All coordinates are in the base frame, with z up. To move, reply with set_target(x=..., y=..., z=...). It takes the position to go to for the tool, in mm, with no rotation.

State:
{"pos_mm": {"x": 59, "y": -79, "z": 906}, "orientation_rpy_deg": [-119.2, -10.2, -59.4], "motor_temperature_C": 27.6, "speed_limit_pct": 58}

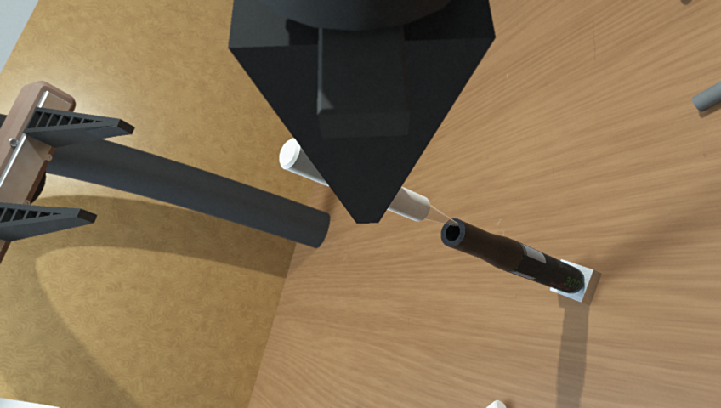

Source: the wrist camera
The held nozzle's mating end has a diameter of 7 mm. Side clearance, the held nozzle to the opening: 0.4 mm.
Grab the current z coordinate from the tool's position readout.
906
